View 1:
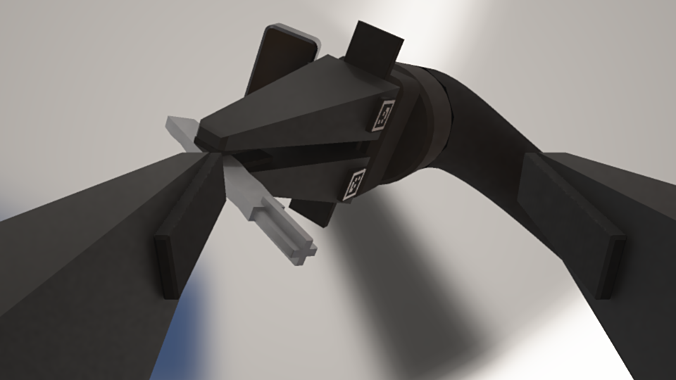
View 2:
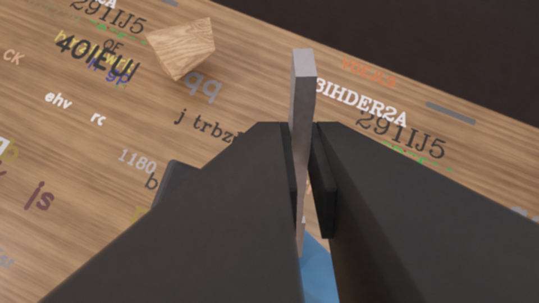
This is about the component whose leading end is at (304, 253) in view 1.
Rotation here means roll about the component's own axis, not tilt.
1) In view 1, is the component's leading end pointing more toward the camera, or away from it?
Toward

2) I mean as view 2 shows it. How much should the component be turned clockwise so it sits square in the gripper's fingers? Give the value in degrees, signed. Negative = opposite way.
1

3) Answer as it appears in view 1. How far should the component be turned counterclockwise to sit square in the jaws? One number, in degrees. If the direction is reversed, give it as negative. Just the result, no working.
1

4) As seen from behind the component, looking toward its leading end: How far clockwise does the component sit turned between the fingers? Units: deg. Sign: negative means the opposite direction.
-1

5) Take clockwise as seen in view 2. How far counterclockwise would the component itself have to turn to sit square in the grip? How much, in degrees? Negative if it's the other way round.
-1
